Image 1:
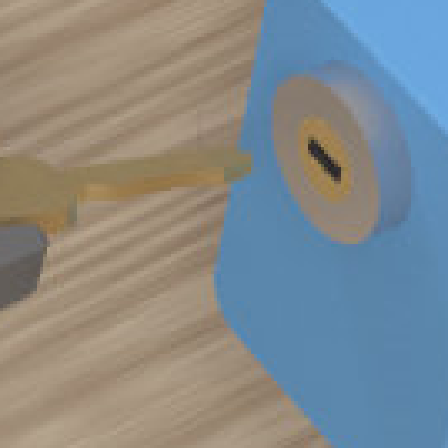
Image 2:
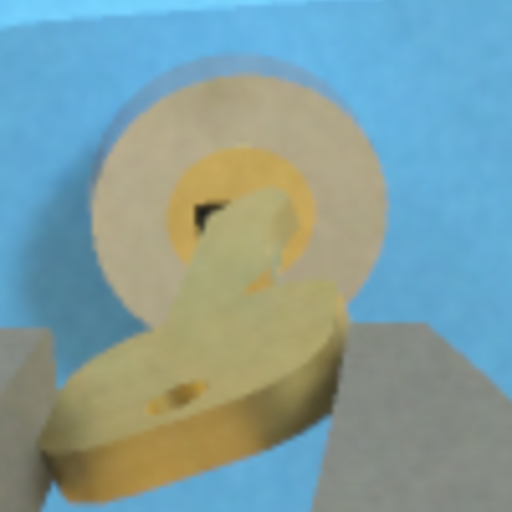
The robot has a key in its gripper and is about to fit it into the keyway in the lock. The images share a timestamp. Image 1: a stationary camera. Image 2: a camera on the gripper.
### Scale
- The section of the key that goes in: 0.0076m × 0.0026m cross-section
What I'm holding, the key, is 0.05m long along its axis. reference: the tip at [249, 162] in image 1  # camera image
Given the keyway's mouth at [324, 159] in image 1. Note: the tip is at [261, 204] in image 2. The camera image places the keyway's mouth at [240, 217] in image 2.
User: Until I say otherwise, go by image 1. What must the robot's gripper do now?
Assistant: Tilt the key's tail end 13 deg toward the bottom of the picture and 3 deg nearer to the camera, pivoting on its tip. Roll it 19 deg clockwise, as seen from its tail end. Shift the key 3.9 mm toward the bottom of the picture and 6.2 mm further from the camera. Then guide it straight in.
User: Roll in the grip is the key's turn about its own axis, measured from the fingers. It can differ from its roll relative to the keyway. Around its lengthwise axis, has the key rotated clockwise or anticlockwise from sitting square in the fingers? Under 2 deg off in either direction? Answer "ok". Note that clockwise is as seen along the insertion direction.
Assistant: Anticlockwise
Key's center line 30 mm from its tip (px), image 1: [64, 189]
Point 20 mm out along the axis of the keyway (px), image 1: [216, 204]
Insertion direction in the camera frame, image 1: [0.83, -0.36, 0.43]
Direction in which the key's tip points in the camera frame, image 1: [0.91, -0.15, 0.39]
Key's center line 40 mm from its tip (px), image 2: [200, 387]
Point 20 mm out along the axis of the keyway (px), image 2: [265, 308]
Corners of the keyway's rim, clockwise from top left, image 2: [194, 204], [285, 196], [287, 230], [196, 238]
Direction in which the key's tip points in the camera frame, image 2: [0.01, -0.31, 0.95]
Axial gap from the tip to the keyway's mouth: 15.6 mm
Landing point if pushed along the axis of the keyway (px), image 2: [242, 141]
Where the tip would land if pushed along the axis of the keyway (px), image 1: [333, 127]
